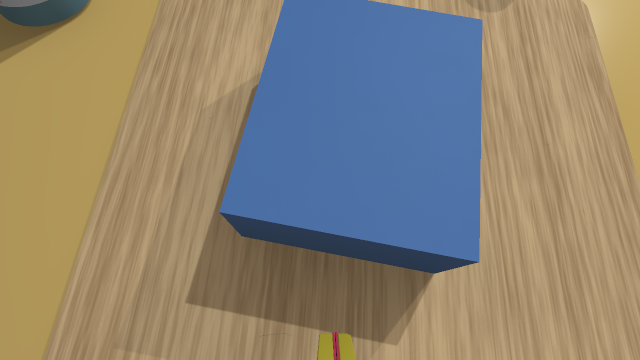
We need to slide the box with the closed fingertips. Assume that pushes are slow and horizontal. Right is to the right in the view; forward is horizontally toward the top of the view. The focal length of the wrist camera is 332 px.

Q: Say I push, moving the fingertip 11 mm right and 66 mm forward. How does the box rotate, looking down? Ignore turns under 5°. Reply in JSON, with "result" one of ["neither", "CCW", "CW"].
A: {"result": "neither"}
